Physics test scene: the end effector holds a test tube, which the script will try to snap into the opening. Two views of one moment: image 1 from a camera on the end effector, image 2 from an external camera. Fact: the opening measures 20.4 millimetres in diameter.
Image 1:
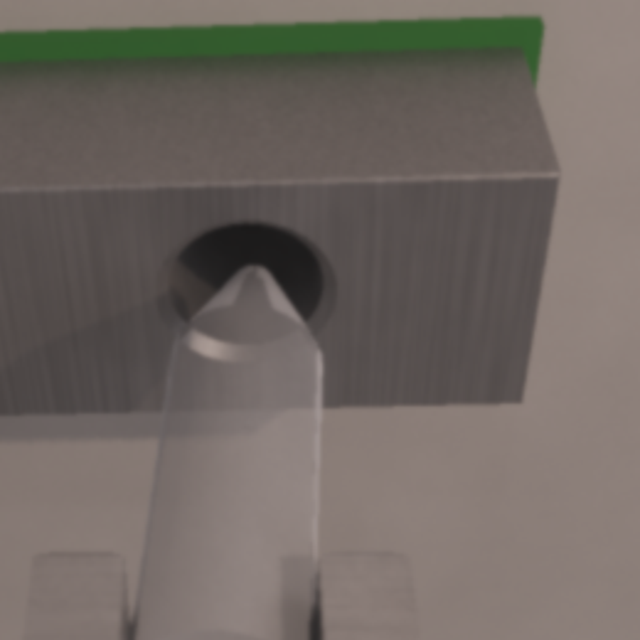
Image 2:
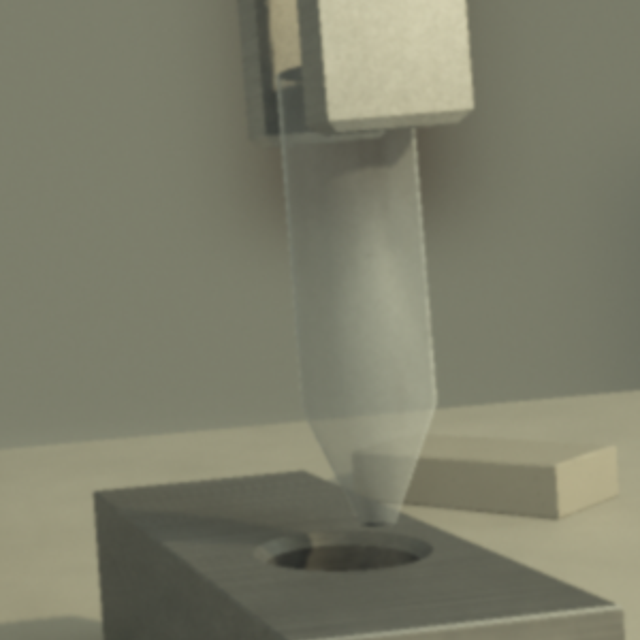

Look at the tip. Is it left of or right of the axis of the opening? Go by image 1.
right
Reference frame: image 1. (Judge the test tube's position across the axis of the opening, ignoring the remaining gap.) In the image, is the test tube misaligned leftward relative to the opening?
No
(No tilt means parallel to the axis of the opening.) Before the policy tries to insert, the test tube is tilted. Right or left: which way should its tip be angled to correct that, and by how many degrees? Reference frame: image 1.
Left, 4.0 degrees
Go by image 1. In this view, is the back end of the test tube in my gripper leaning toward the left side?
Yes
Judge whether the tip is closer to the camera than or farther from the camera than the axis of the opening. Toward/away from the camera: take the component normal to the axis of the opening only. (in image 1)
closer
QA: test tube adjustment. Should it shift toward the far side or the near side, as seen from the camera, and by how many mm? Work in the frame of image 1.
Far side, 5.0 mm
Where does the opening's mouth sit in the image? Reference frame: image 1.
[246, 294]
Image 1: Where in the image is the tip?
[253, 279]
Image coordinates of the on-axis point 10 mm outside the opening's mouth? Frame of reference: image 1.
[247, 345]
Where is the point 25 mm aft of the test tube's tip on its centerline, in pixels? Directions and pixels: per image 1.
[241, 416]
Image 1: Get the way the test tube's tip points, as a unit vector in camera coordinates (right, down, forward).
[0.07, -0.69, 0.72]
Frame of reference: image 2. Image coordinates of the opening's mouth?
[341, 550]
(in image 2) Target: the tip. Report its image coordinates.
[377, 524]
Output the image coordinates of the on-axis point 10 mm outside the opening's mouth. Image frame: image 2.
[336, 476]
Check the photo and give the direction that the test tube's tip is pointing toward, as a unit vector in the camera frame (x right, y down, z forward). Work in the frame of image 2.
[0.07, 1.00, -0.04]
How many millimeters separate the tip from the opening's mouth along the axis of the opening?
3.2 mm
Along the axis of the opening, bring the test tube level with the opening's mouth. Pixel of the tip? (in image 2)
[379, 547]
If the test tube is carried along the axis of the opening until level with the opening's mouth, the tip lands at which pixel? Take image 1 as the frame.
[253, 264]
